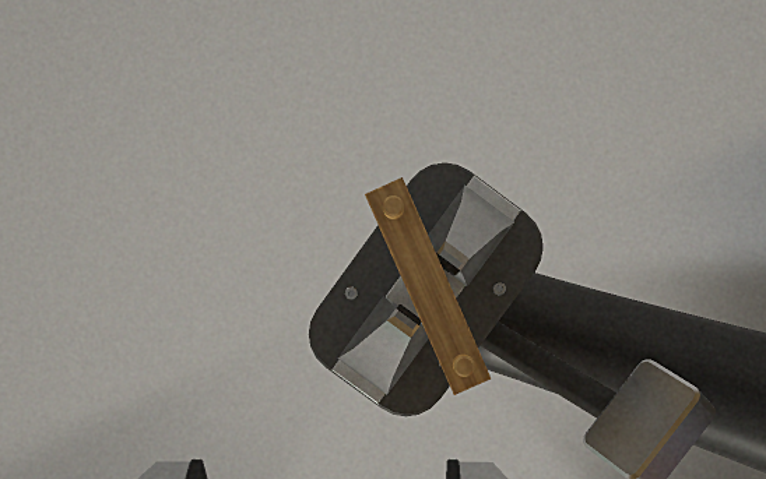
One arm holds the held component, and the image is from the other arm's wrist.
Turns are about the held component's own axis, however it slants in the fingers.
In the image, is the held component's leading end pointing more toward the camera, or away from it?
Toward
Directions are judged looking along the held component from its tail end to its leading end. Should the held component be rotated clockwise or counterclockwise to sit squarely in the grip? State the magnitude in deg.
29.6 degrees clockwise
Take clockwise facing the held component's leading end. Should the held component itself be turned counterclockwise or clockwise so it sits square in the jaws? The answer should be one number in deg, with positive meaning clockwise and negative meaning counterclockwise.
-29.6
